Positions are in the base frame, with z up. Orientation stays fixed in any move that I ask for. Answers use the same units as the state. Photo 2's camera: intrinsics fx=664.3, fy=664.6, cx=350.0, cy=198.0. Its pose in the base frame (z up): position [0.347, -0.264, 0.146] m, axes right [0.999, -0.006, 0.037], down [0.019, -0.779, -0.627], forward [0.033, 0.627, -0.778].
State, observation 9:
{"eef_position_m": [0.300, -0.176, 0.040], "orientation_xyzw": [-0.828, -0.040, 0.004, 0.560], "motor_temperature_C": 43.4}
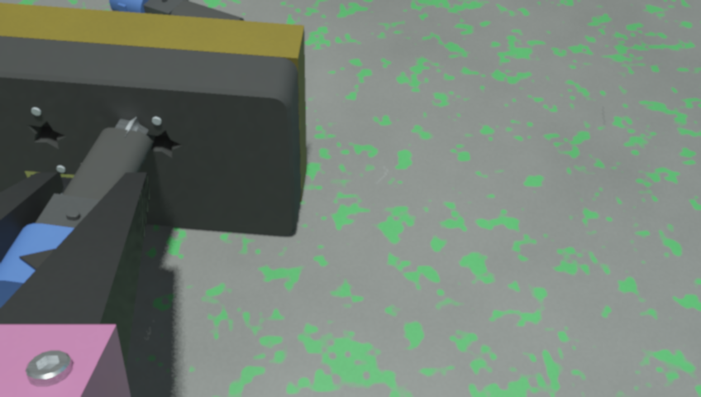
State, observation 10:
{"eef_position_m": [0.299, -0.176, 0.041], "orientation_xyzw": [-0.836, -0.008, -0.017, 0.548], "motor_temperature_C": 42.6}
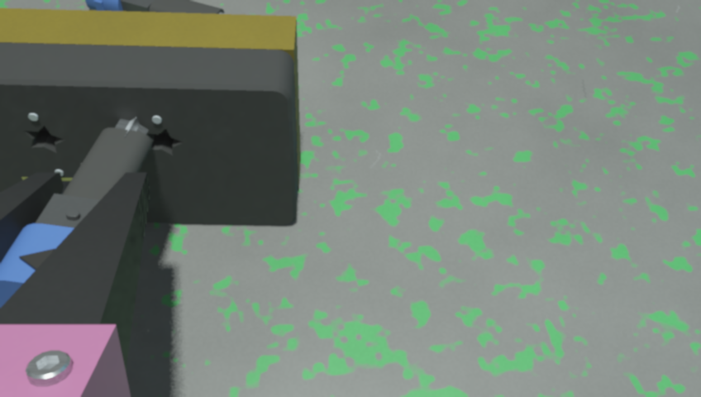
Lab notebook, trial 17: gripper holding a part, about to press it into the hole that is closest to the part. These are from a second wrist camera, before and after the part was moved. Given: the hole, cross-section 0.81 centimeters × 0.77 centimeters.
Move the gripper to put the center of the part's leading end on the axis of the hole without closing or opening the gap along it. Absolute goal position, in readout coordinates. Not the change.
[0.304, -0.176, 0.036]
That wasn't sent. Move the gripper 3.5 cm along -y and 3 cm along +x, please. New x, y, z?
[0.329, -0.211, 0.041]
